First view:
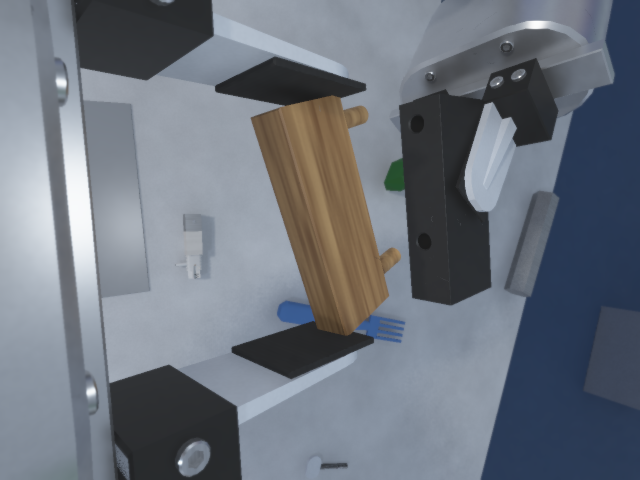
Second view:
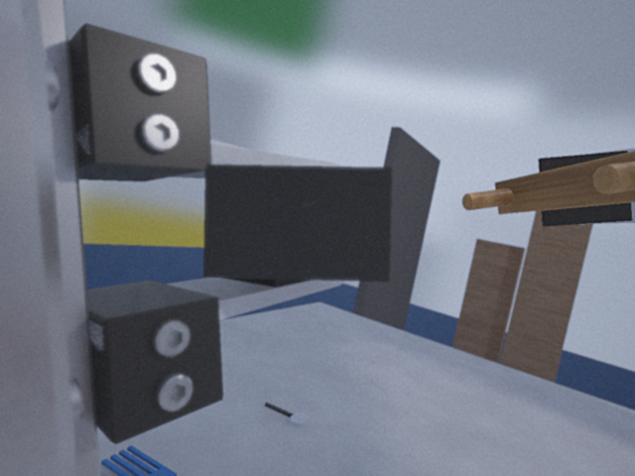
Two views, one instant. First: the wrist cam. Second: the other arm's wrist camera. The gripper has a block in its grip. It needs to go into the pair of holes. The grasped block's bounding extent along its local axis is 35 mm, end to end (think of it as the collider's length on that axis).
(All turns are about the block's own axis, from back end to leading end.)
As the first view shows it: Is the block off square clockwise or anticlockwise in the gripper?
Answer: anticlockwise
